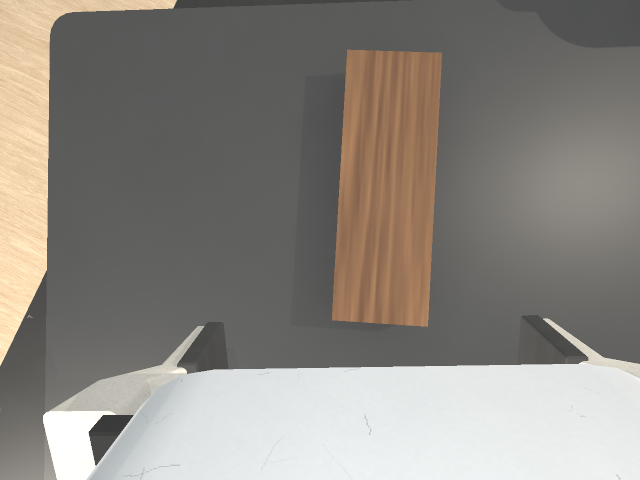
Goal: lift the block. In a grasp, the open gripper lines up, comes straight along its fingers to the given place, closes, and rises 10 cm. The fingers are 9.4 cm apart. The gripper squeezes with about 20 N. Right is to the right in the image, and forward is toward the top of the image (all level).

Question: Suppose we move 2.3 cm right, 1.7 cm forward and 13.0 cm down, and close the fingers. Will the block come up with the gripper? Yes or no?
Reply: Yes

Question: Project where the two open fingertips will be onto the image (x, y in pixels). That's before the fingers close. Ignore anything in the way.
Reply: (317, 271) and (462, 267)

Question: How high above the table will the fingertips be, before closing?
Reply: 1.8 cm

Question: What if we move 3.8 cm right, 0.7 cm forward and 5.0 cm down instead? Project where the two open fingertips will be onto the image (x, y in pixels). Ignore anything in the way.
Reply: (340, 303) and (553, 298)

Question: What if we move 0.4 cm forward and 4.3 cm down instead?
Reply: (254, 312) and (472, 307)

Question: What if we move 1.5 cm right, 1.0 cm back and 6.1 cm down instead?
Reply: (294, 335) and (492, 331)

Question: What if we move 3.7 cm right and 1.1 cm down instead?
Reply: (340, 338) and (616, 333)

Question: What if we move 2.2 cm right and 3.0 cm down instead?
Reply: (302, 327) and (541, 322)

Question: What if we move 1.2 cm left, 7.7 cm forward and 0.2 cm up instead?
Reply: (189, 110) and (479, 96)

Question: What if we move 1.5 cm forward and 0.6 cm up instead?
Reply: (221, 302) and (526, 294)

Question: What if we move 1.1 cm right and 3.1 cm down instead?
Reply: (274, 326) and (510, 321)
